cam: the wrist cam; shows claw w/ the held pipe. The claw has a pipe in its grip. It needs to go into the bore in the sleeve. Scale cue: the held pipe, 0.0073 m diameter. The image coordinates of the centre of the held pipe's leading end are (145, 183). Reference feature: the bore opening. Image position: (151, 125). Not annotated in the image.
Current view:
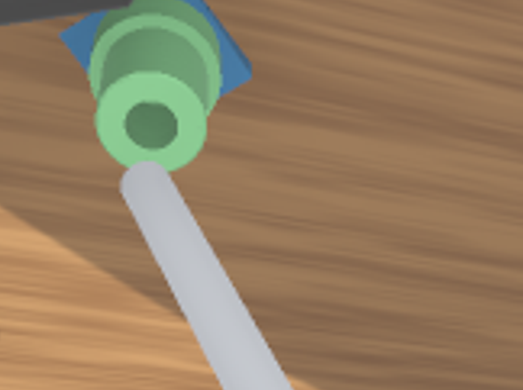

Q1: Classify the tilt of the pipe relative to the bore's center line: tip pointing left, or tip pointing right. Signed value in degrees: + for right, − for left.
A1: -17

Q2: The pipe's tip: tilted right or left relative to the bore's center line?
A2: Left

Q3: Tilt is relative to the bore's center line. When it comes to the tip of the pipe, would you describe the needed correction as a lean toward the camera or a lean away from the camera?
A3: Toward

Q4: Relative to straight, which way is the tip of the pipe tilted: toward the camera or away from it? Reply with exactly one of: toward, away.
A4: away

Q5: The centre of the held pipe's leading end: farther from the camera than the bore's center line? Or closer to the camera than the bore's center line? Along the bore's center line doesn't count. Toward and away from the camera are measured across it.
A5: Farther

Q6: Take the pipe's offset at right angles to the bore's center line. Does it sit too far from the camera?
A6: Yes.
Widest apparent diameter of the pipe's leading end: 50 px
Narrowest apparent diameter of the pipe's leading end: 44 px
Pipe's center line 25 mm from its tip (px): (193, 272)
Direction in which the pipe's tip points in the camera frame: [-0.36, -0.63, 0.69]
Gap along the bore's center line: 9.6 mm
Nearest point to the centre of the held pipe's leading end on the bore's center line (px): (148, 157)
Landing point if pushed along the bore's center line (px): (147, 151)
